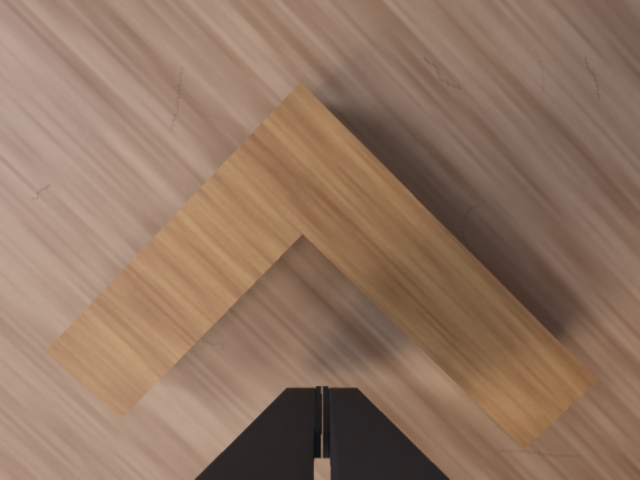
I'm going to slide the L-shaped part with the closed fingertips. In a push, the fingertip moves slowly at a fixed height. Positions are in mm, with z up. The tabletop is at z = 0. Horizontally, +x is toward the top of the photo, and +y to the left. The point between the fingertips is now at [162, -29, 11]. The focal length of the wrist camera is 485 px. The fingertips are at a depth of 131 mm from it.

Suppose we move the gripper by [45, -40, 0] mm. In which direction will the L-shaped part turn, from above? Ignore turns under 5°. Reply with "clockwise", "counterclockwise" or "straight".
counterclockwise

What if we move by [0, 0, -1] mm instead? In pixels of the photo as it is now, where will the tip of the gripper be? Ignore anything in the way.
[322, 394]

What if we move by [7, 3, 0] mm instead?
[311, 371]

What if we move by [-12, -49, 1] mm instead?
[504, 439]

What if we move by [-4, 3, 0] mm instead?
[309, 410]
